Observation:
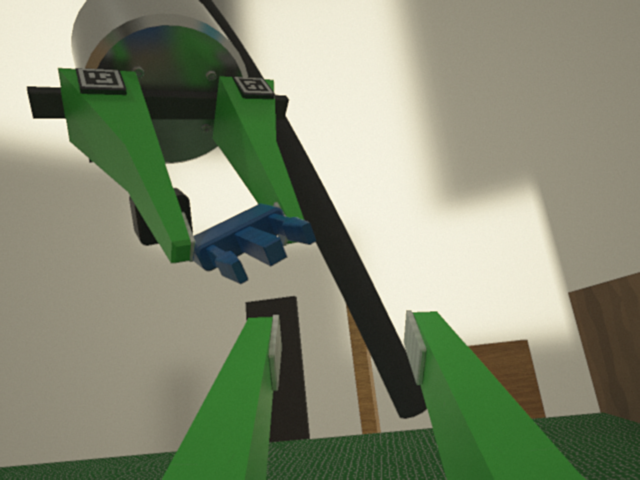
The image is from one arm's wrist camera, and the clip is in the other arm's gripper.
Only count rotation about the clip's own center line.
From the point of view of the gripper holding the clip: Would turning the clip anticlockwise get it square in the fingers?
Yes
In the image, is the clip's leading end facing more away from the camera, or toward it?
Toward
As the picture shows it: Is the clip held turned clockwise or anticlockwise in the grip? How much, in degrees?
Anticlockwise, 19 degrees
